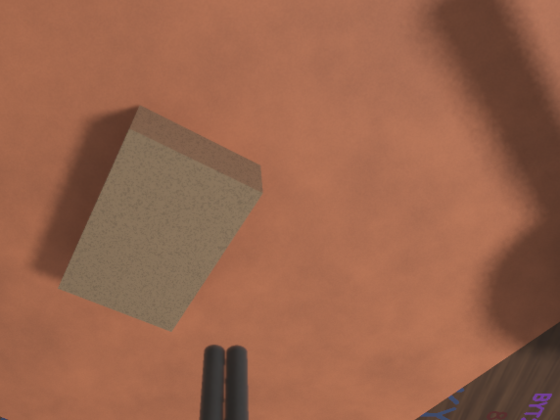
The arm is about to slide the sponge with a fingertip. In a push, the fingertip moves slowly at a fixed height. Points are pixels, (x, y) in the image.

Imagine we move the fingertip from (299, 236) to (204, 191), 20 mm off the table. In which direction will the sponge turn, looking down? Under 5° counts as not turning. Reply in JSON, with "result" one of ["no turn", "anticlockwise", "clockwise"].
{"result": "anticlockwise"}
